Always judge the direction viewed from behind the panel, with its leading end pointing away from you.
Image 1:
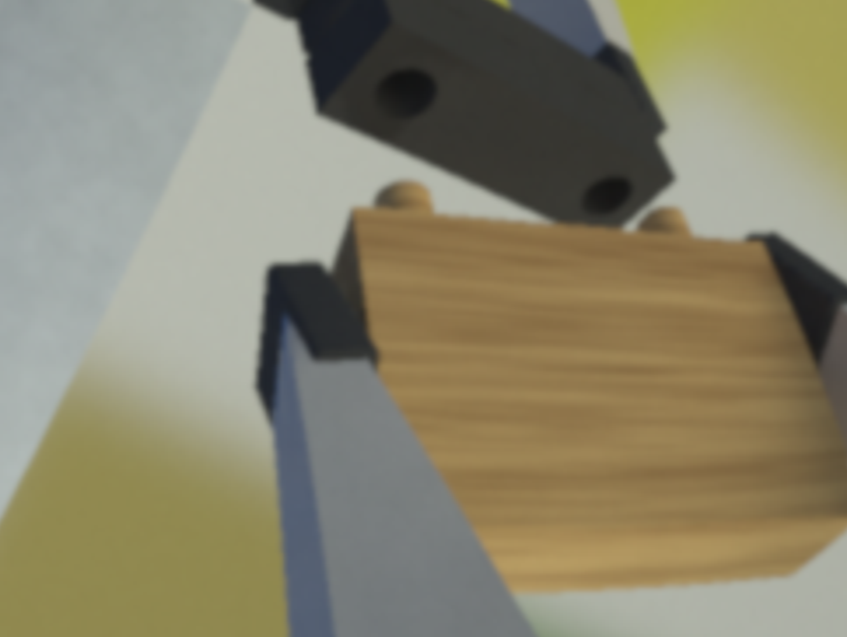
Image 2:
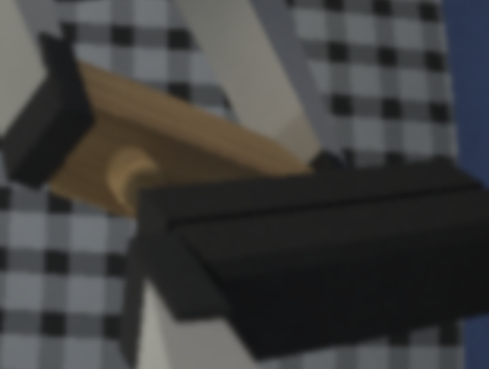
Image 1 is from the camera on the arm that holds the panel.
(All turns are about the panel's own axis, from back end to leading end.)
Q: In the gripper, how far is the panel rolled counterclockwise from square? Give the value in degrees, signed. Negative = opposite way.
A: -1
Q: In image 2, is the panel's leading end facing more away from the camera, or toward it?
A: Toward
